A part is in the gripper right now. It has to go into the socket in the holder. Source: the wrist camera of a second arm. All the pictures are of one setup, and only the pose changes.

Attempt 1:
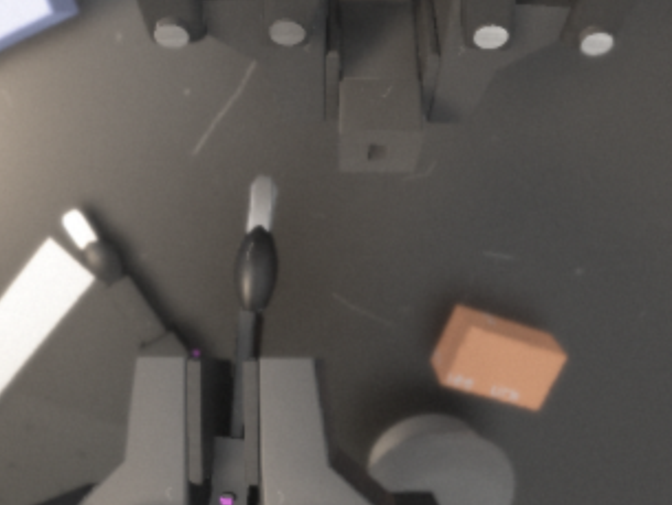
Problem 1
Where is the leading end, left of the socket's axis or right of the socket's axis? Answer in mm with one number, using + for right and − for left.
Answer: -17.2
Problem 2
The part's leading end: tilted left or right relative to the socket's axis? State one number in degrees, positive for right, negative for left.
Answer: 5
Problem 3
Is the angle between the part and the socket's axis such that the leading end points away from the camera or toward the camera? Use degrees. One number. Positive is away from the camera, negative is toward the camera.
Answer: -7
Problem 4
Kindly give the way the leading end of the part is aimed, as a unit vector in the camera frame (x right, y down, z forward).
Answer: [0.08, -0.97, 0.22]

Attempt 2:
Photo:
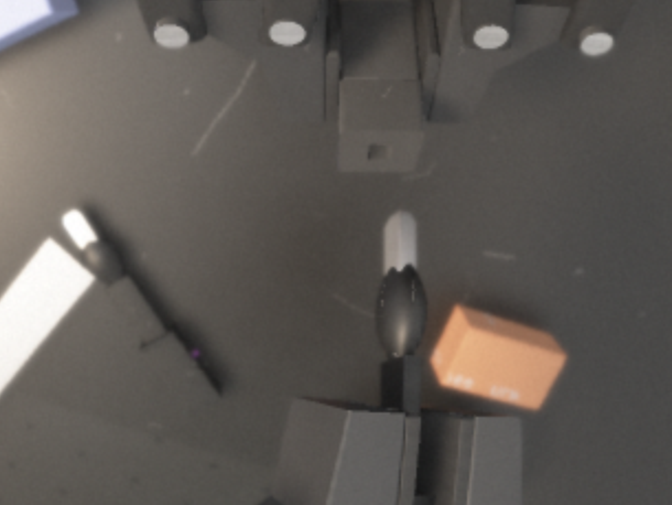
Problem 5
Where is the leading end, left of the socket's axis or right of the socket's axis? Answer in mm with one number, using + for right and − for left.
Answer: 2.8
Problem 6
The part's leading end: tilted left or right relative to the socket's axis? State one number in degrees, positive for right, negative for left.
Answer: 2
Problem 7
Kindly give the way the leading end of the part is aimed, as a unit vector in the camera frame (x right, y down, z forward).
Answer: [0.04, -0.94, 0.33]

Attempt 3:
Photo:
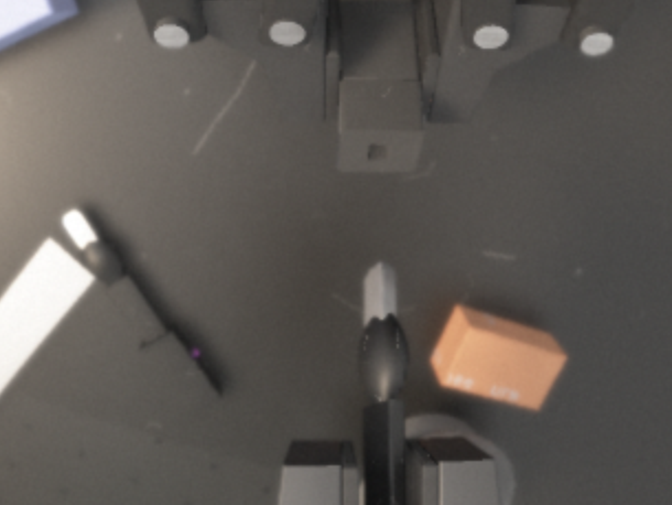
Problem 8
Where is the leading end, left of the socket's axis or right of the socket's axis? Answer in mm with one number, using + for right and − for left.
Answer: -0.3
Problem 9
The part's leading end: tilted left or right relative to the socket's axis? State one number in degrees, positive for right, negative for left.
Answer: 1
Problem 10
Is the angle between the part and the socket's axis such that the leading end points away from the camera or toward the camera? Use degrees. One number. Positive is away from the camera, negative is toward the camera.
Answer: 6
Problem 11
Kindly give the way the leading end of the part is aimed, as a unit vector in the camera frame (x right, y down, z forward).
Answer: [0.01, -0.91, 0.42]

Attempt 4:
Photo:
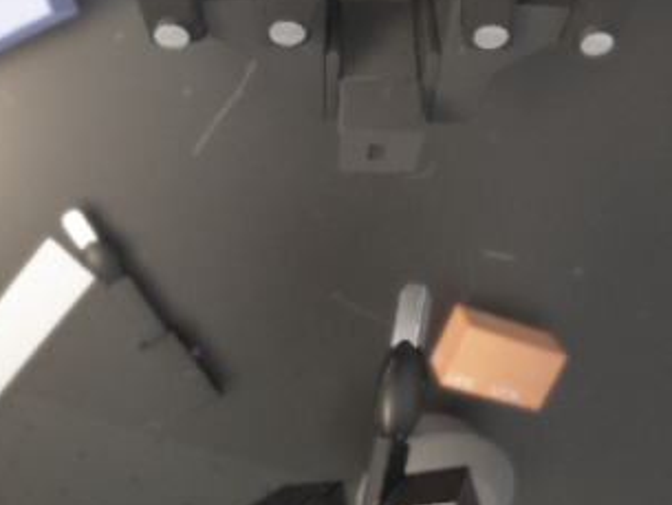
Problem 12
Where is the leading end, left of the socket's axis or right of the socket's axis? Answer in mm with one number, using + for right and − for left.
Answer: 4.7
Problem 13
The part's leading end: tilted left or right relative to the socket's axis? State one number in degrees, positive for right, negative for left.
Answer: 11
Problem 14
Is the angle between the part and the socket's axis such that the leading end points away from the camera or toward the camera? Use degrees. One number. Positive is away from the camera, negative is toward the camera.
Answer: 1
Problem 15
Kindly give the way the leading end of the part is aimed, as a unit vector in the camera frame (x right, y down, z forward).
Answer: [0.19, -0.93, 0.33]

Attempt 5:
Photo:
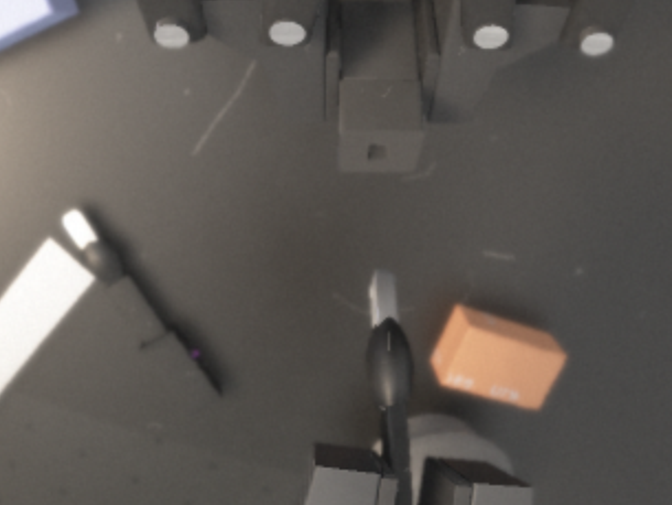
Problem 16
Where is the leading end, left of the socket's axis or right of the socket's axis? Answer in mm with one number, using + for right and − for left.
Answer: -0.2
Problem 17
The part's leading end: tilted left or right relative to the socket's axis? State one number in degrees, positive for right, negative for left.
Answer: -3
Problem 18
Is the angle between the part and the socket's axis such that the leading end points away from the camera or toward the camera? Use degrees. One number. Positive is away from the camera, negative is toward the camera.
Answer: 13
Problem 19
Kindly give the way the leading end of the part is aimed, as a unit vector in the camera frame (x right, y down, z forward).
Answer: [-0.04, -0.84, 0.54]

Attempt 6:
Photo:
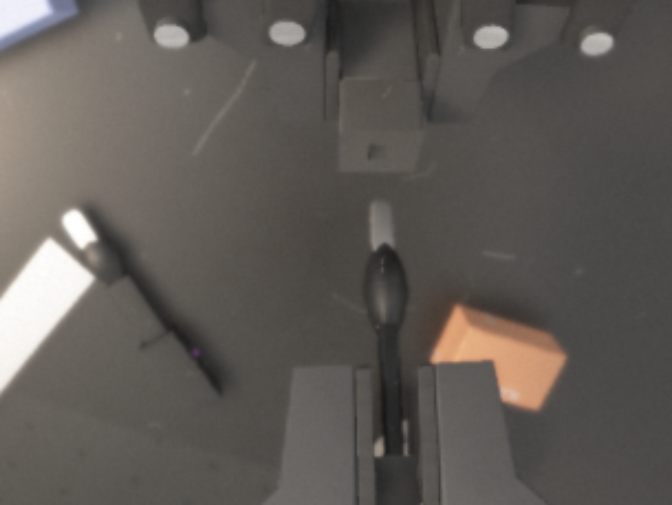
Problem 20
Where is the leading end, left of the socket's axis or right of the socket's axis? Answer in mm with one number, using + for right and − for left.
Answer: -0.1
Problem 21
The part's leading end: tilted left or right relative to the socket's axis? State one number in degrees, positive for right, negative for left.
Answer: -1
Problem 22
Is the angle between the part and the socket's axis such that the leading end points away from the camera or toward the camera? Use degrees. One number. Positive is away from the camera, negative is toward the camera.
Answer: 10
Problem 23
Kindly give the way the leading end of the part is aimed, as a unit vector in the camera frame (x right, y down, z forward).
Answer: [-0.02, -0.87, 0.50]

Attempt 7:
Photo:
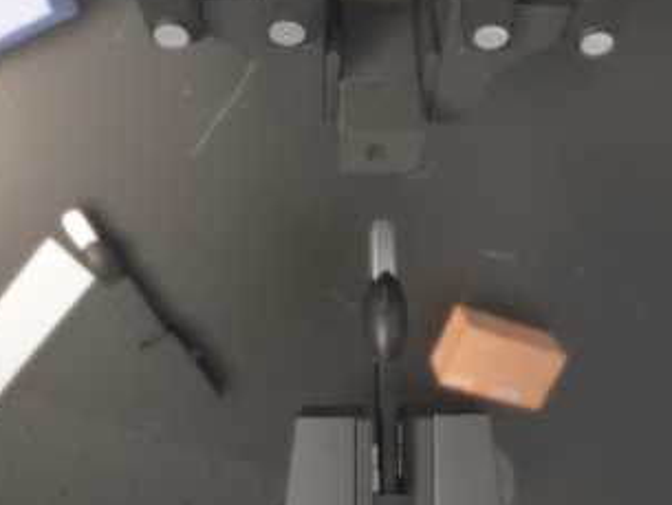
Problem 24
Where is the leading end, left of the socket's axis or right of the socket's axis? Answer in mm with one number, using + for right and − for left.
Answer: 0.0
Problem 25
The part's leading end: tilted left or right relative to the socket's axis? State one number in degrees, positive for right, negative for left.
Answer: 0
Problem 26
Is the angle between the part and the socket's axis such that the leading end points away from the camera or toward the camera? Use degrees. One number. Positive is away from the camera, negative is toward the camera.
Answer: 0
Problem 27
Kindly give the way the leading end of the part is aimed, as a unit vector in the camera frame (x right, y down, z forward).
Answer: [-0.01, -0.94, 0.33]

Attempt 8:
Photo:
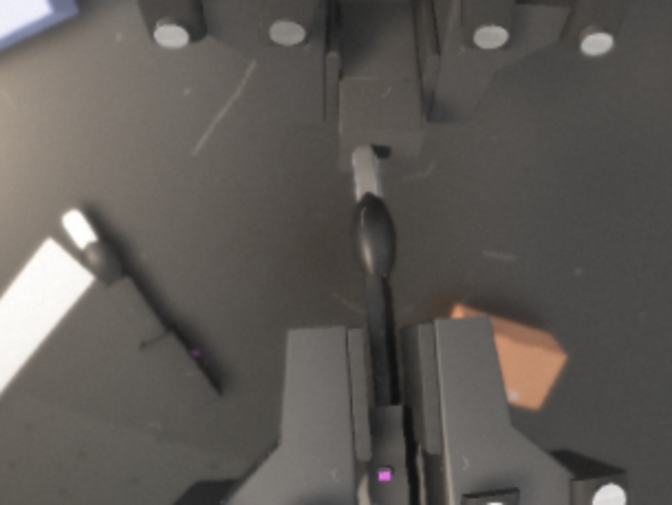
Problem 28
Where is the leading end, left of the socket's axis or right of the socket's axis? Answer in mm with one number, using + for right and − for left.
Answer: -2.1
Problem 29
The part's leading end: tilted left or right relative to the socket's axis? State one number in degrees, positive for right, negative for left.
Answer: -4
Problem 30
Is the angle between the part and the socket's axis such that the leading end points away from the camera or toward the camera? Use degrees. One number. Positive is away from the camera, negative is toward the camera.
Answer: -1
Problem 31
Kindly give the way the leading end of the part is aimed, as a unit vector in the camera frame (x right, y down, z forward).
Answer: [-0.07, -0.94, 0.33]
